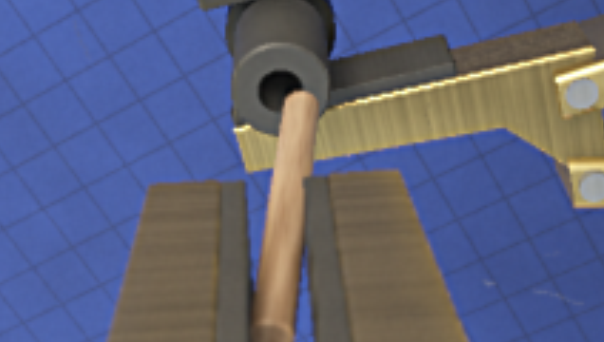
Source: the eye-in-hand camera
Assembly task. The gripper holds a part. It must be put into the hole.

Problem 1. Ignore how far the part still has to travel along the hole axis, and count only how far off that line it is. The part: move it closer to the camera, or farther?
Farther

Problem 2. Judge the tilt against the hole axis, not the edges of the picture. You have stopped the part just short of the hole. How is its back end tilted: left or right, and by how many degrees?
Left, 4°

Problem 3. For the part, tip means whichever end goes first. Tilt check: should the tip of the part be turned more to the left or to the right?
left

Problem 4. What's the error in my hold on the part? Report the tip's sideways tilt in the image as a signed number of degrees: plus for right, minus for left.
4°

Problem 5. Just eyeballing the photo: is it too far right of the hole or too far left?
It's too far right.

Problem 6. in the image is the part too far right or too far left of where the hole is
too far right

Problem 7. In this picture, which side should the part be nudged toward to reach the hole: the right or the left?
It should be nudged toward the left.

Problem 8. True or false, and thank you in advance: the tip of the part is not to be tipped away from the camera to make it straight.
False

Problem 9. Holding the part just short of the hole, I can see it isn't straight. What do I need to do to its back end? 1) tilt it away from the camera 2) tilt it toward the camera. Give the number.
2
